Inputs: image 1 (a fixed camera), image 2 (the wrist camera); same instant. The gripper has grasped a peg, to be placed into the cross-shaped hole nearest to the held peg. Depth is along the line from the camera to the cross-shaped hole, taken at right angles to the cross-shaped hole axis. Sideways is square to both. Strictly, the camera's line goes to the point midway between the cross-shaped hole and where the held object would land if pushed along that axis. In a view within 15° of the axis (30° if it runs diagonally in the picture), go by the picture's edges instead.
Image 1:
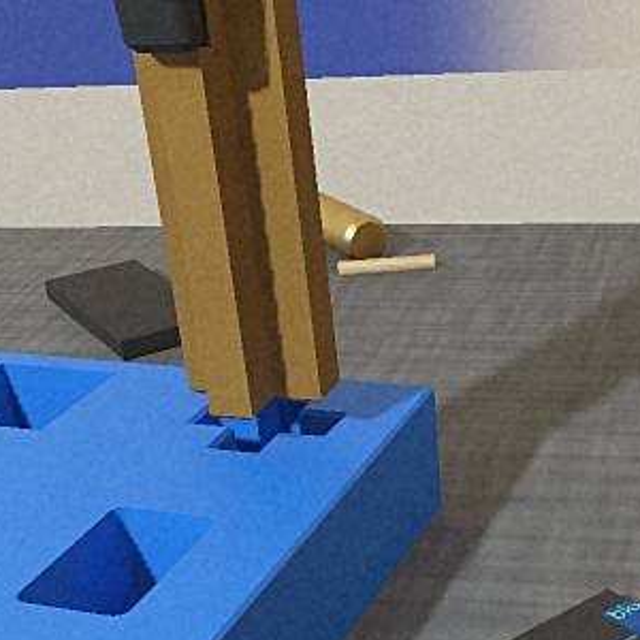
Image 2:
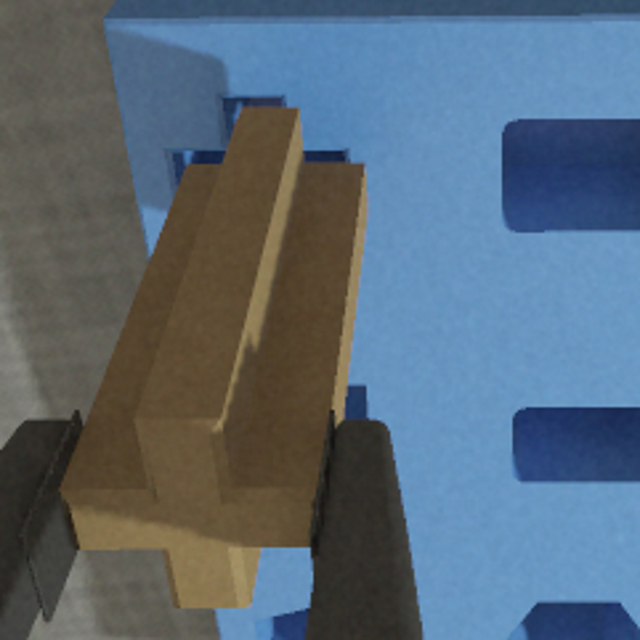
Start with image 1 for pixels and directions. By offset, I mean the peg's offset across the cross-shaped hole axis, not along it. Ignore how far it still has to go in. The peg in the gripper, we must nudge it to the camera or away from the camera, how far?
Away from the camera, 6 mm.
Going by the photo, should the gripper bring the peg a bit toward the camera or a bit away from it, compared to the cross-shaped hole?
A bit away from the camera, 6 mm.
